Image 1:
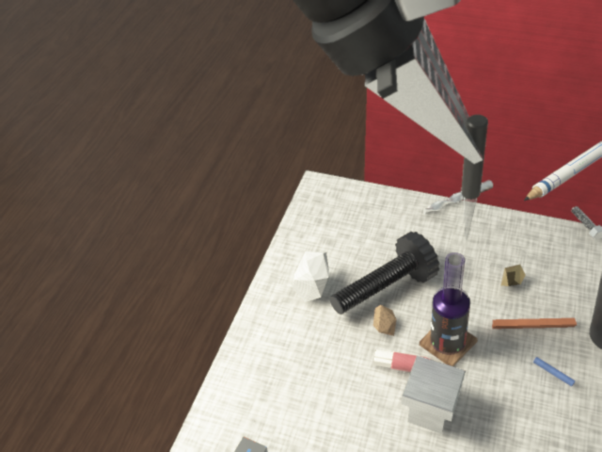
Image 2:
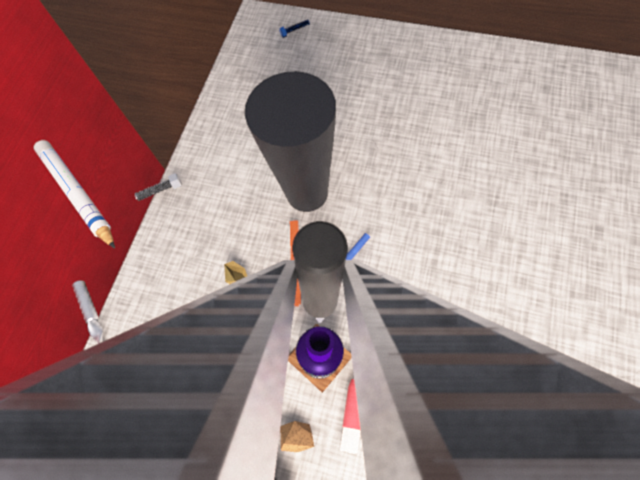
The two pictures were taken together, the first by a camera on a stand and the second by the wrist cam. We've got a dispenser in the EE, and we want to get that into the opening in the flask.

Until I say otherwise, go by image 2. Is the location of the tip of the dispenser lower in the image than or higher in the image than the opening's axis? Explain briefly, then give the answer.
Leading end at (320, 320), opening at (319, 341)
Gap along the axis ≈ 25.2 mm
Pushed straight in, it lands at (320, 328)
Its miss has a component of 13.0 px toward the top of the picture
Scale that way ≈ 1.96 px/mm
Offset = 13.0 / 1.96 = 6.6 mm
Final answer: Higher
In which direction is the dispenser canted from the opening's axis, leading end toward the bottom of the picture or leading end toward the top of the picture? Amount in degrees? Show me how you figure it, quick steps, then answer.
Leading end at (320, 320)
50 mm back along its center line: (320, 300)
If it were straight, that would be at (319, 299)
The difference has a component of 0.7 px toward the bottom of the picture
At about 2.74 px/mm, that's 0.7 / 2.74 = 0.3 mm
Its back end leans asin(0.3 / 50) = 0° that way
Final answer: 0°
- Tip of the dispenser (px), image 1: (466, 238)
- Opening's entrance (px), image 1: (455, 259)
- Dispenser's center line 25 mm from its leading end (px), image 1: (468, 216)
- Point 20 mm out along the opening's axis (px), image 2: (319, 336)
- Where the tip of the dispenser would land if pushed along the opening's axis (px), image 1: (464, 259)
